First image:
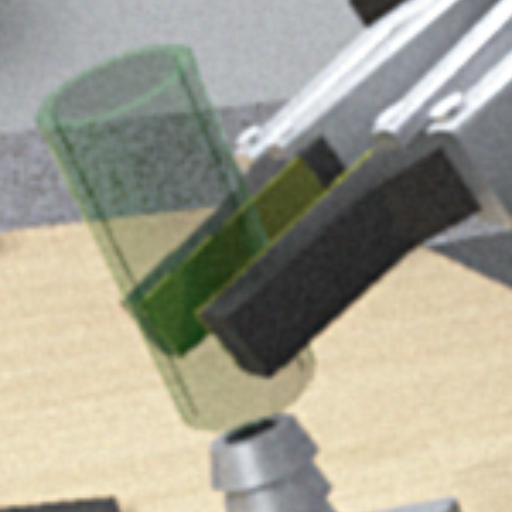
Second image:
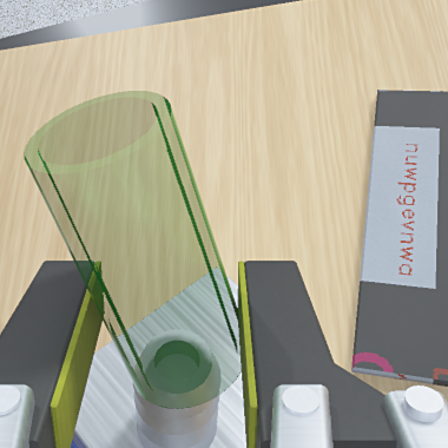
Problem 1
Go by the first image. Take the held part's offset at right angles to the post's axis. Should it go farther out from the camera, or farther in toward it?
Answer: Farther in toward the camera, 3.2 mm.
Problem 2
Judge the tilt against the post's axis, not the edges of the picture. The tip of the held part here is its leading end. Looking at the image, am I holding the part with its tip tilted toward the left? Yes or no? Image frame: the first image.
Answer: No
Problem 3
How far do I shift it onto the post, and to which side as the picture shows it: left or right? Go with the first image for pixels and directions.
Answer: 1.8 mm to the left
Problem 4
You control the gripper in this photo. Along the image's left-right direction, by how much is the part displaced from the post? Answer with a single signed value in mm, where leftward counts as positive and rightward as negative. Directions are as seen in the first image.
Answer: -1.8 mm
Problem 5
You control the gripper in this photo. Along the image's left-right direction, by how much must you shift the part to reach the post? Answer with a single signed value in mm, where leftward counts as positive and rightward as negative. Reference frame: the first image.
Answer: +1.8 mm
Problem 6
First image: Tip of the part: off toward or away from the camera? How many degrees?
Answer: Away, 19°
